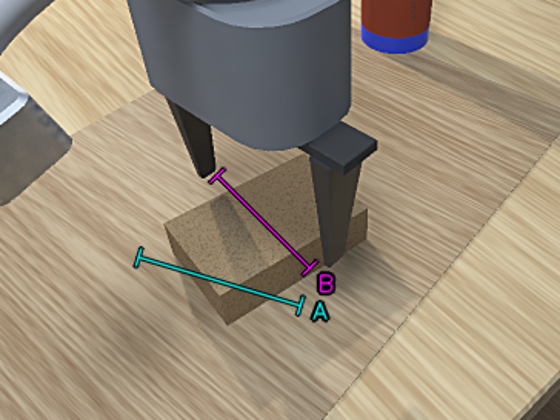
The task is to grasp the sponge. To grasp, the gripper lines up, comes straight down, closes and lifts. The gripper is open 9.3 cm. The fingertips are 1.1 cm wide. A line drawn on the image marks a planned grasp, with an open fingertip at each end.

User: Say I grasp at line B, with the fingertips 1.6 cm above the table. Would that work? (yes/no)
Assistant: yes
